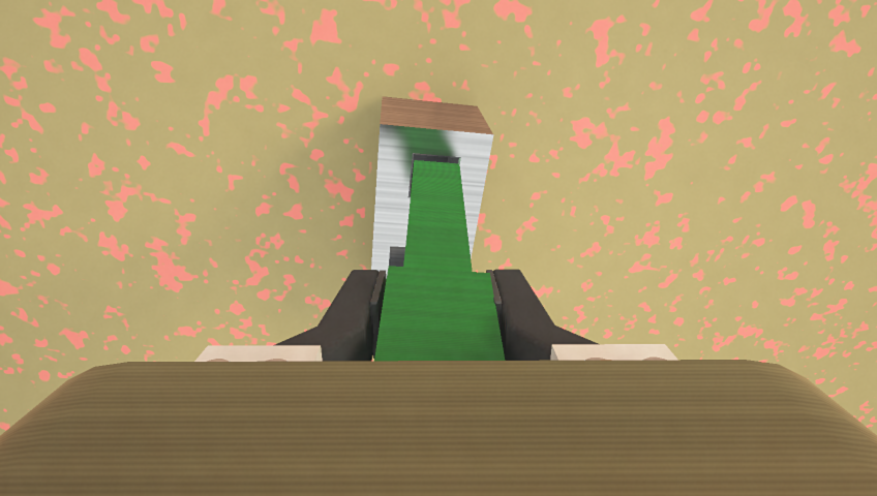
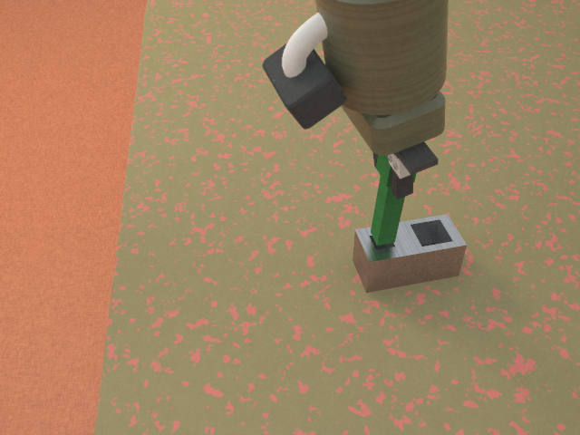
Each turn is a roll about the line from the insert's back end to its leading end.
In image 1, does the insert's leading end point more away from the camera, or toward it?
Away

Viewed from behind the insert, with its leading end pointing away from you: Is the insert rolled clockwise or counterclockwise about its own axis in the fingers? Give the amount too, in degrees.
Clockwise, 5.1°

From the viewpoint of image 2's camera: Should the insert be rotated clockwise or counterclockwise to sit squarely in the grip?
Counterclockwise

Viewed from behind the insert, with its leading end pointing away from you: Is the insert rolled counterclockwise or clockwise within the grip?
Clockwise
